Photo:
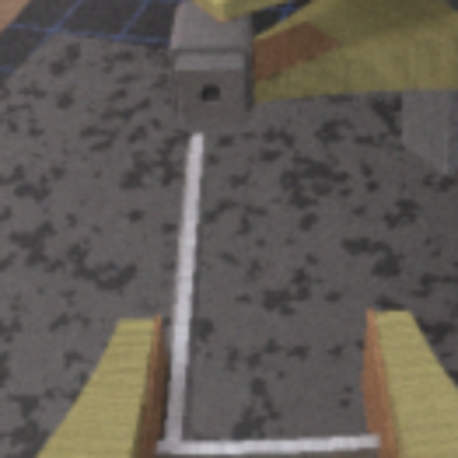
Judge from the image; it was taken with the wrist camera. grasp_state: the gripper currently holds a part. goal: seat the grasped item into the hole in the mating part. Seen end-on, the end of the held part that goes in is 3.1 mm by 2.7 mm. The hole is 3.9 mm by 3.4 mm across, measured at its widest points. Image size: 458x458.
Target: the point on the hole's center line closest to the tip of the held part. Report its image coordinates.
[207, 143]

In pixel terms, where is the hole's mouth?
[211, 95]

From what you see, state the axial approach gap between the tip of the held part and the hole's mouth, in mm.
15 mm

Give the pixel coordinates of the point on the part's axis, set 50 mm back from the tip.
[178, 392]

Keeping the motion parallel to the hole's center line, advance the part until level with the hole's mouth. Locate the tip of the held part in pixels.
[202, 92]

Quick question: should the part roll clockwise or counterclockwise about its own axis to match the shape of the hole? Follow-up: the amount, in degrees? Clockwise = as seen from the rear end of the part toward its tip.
Hard to tell from this view: probably between 27° clockwise and 25° counterclockwise. A closer look or another angle would help.
